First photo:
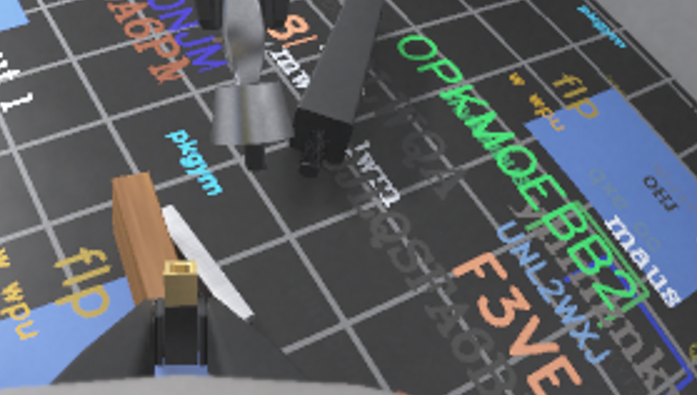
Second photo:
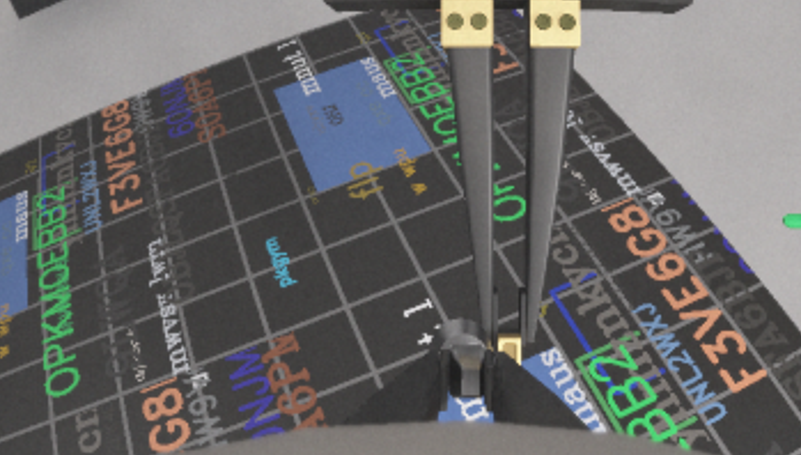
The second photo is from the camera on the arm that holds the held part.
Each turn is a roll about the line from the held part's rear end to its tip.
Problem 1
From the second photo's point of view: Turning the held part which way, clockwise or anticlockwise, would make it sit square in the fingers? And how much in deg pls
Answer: 0°
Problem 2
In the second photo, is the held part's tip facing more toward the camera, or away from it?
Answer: Away
